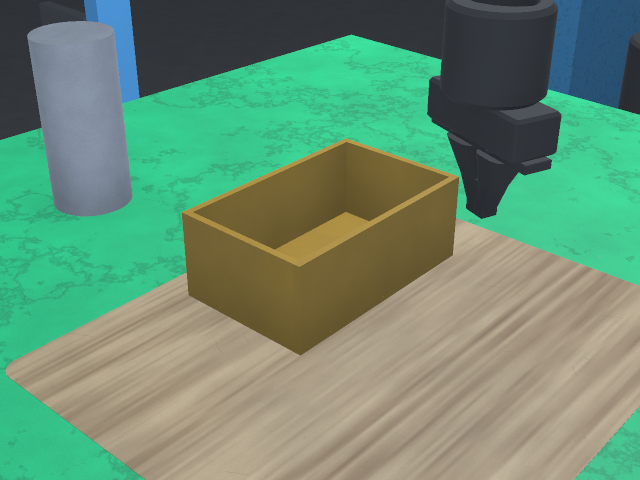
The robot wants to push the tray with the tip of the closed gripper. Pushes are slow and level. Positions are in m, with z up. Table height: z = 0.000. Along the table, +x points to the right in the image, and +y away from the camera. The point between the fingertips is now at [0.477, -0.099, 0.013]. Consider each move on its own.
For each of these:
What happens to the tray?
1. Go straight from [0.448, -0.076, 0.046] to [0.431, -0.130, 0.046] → It slides, and turns clockwise by about 10° (seen from above).
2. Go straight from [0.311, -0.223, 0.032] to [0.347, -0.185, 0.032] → It slides along with almost no turn.
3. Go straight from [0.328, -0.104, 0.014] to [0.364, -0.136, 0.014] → It slides along with almost no turn.
